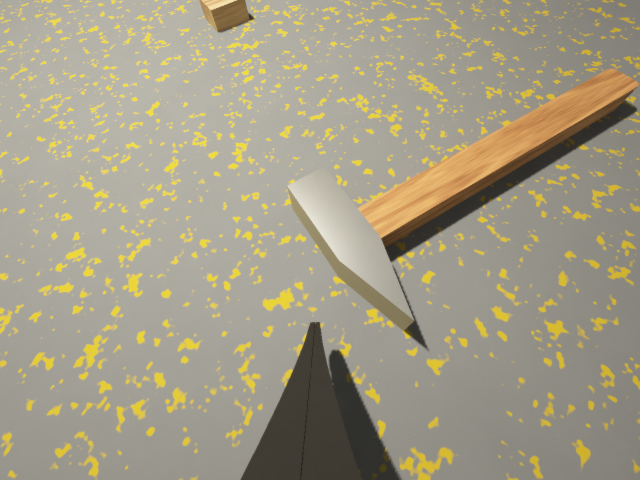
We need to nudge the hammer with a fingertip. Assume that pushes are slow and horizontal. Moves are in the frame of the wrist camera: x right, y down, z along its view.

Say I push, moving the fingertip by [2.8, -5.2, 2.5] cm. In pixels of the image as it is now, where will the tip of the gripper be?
[363, 229]

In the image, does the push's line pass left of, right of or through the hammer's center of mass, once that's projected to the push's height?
Through it

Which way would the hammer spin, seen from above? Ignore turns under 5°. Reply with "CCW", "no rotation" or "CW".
no rotation

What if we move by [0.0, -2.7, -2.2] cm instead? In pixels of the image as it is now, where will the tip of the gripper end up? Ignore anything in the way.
[314, 281]

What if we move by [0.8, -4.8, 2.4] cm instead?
[330, 235]

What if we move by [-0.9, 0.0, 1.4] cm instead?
[300, 321]
